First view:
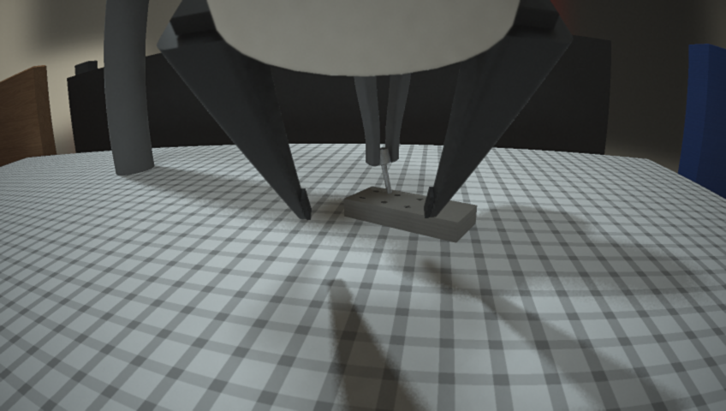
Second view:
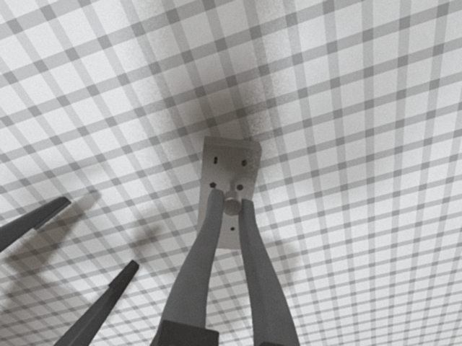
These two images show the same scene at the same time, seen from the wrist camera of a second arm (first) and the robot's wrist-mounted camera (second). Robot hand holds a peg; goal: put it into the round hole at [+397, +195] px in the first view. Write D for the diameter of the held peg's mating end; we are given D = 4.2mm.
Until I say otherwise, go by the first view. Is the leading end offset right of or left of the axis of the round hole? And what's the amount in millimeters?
Left, 6.0 mm
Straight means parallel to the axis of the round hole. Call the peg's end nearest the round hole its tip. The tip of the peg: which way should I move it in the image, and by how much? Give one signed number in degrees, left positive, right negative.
11°
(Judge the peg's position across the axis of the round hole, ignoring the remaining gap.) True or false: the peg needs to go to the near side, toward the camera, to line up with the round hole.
False
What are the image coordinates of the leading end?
[389, 193]
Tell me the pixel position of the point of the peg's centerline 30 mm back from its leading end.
[381, 155]
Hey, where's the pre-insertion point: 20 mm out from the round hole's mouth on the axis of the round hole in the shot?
[397, 170]
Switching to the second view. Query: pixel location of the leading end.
[231, 185]
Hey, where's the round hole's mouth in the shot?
[239, 187]
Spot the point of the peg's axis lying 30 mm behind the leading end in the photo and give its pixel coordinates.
[231, 203]
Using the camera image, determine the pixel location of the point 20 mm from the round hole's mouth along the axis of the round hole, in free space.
[242, 204]
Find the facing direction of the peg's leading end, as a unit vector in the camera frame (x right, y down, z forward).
[0.01, -0.31, 0.95]
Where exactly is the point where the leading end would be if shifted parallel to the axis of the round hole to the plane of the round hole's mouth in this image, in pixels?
[231, 183]
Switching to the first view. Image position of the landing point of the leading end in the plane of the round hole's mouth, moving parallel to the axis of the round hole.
[389, 196]
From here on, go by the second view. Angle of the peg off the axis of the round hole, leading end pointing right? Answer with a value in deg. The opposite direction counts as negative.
2
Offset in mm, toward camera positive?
4.6 mm
